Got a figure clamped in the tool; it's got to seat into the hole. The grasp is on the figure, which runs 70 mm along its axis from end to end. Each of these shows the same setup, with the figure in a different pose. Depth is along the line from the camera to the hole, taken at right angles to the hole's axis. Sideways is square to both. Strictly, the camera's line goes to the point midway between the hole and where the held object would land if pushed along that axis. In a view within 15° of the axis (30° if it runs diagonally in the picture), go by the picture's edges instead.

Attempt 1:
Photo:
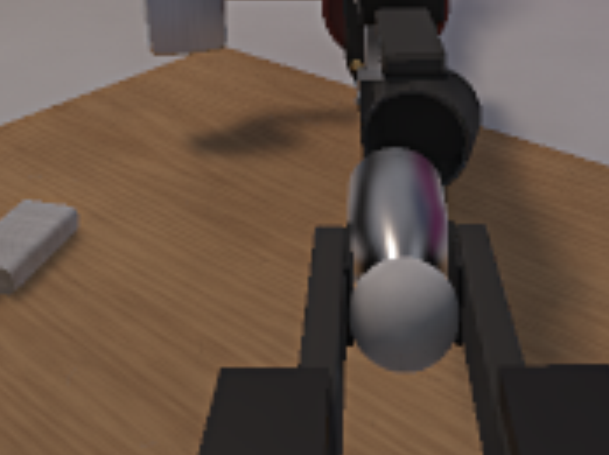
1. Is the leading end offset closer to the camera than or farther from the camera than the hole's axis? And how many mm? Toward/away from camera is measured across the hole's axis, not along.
5.5 mm farther

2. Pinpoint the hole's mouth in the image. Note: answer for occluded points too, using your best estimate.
[414, 141]

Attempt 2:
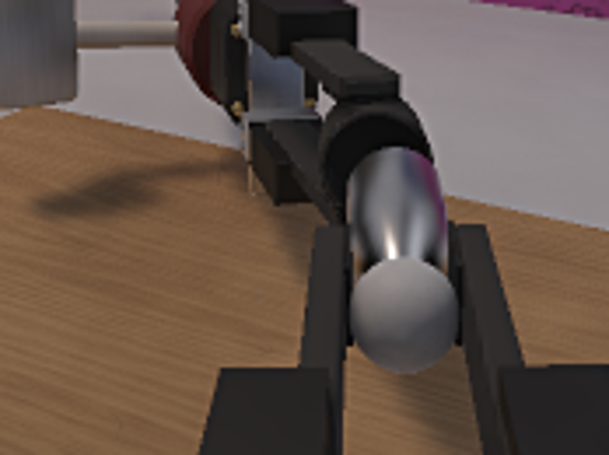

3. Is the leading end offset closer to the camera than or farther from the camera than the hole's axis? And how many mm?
3.5 mm farther

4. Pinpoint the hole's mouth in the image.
[376, 165]

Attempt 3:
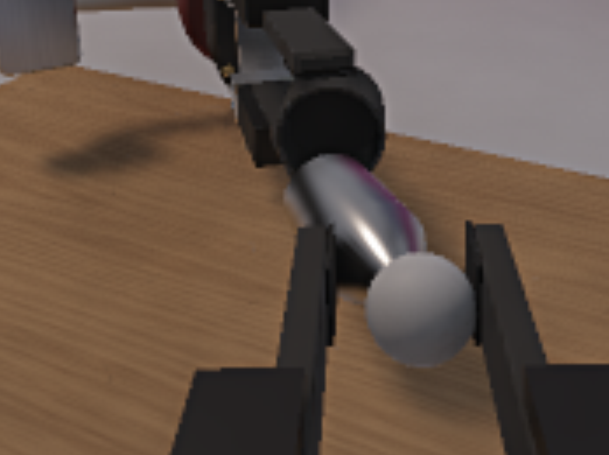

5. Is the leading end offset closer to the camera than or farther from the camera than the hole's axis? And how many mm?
6.3 mm farther

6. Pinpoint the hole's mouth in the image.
[331, 137]
